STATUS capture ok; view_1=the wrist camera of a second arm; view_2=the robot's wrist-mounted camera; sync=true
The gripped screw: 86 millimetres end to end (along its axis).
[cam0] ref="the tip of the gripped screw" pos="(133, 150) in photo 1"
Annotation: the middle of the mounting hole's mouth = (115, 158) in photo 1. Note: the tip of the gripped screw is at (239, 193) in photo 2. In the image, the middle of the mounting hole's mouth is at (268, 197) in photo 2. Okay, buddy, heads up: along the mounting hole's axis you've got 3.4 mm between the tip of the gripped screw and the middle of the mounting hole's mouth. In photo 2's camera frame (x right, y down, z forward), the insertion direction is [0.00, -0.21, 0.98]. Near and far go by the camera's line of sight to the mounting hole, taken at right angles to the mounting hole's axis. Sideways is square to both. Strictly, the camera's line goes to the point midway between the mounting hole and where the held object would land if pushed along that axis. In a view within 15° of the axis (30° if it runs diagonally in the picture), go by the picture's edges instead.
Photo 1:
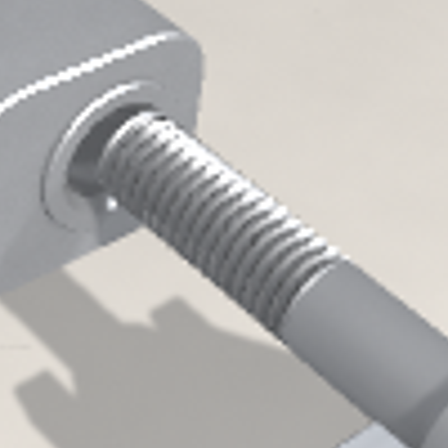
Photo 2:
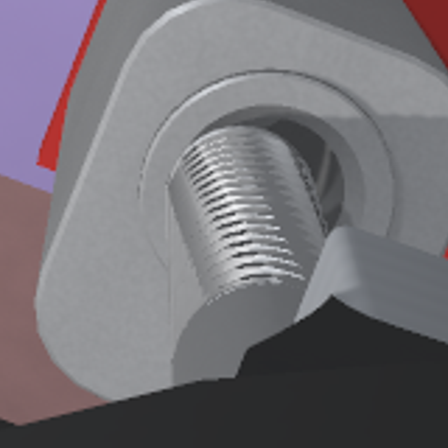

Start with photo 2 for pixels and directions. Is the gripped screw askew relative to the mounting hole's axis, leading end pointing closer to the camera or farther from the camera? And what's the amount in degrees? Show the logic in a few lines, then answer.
If it were straight, the gripped screw would be seen about 20° from end-on
It's seen about 20° from end-on
Its tail end leans 20 - 20 = 0°
So: 0°

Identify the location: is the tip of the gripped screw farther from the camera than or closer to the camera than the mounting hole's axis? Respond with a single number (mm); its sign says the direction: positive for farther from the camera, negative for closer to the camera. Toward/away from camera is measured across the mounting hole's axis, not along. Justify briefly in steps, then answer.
Photo 2: leading end at (239, 193), mounting hole at (268, 197)
Photo 1: leading end at (133, 150), mounting hole at (115, 158)
Let g be the gap along the axis, d the offset away from photo 2's camera, and s the offset to the right in photo 2
s ≈ -2.9 mm
In photo 2 it looks -1.1 mm out along the axis: 0.35 g + 0.94 d + 0.02 s = -1.1
In photo 1 it looks 1.4 mm out along the axis: 0.82 g - 0.09 d + 0.56 s = 1.4
Solving: g = 3.4 mm, d = -2.4 mm
So: -2.4

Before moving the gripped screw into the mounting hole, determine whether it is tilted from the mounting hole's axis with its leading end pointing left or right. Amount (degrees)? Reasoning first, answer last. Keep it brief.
Leading end at (239, 193)
30 mm back along its center line: (257, 308)
If it were straight, that would be at (257, 308)
The difference has a component of 0.0 px left
At about 11.28 px/mm, that's 0.0 / 11.28 = 0.0 mm
Its tail end leans asin(0.0 / 30) = 0° that way
So: 0°

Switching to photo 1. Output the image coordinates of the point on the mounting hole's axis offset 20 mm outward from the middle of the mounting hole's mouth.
(197, 227)

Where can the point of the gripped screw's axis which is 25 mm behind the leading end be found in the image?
(239, 238)

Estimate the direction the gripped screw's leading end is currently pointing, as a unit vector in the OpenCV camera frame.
[-0.62, -0.46, 0.63]

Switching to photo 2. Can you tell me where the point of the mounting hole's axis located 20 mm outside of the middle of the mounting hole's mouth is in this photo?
(282, 268)

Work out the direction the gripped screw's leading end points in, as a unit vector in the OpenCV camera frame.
[0.00, -0.21, 0.98]

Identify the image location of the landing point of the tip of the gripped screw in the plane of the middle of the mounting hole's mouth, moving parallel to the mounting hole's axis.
(237, 182)

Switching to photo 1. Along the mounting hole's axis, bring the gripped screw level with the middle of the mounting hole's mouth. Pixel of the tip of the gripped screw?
(119, 139)

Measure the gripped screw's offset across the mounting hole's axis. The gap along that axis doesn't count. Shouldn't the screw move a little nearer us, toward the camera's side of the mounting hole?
No

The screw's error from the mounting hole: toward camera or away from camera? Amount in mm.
Toward camera, 2.5 mm.
